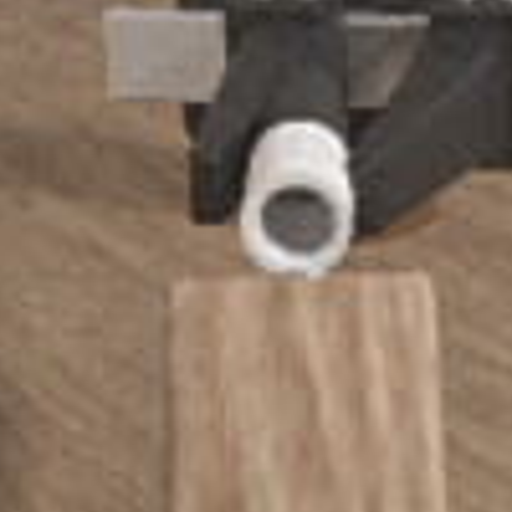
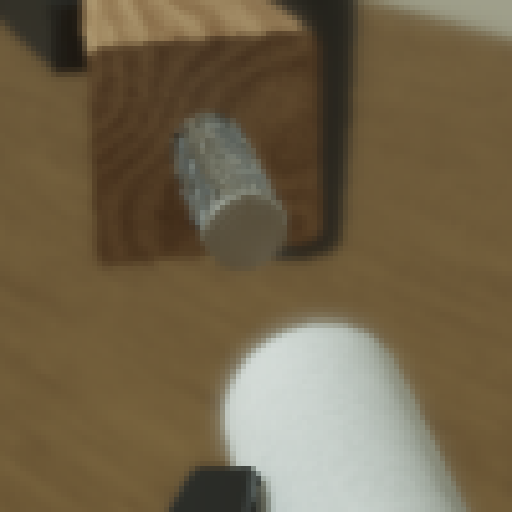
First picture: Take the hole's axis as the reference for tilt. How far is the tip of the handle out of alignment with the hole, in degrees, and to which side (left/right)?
2 degrees, left
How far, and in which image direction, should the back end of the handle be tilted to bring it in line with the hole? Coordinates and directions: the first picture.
2° to the left
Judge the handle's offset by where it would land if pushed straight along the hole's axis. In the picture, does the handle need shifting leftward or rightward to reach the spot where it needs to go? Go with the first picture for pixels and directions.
It needs shifting leftward.
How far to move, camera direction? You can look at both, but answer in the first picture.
1 mm away from the camera.
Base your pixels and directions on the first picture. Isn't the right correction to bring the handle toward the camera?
No
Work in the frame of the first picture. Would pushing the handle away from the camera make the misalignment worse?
No
